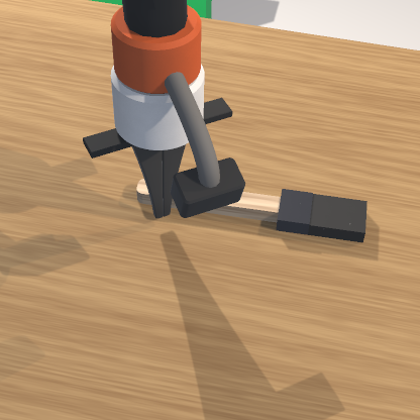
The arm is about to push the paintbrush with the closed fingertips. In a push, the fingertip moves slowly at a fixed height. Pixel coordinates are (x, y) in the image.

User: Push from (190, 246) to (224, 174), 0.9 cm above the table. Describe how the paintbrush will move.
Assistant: It slides, and turns clockwise by about 25° (seen from above).
